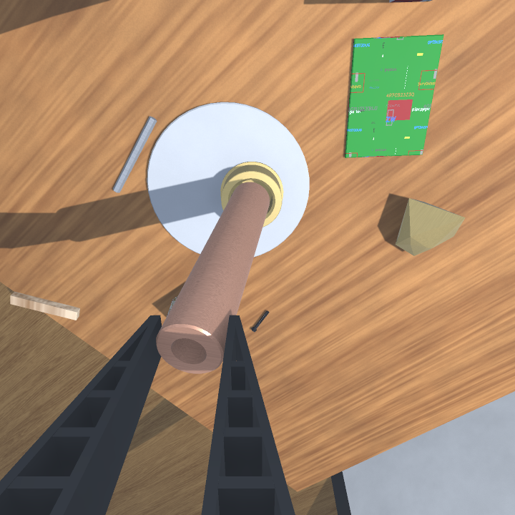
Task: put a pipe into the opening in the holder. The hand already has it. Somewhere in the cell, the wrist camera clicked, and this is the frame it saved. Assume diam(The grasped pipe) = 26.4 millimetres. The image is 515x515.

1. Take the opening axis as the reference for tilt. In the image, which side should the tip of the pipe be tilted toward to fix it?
Left
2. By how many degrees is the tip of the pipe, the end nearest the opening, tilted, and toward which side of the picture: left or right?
9° to the right
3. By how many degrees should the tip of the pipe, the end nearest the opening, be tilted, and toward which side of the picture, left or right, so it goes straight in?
9° to the left
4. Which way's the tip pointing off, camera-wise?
Toward the camera.
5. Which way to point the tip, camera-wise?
Away from the camera.
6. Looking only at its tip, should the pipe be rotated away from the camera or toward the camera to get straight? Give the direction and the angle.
Away from the camera, 5°
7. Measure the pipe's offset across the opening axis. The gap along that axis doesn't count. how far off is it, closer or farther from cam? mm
closer, 3.9 mm
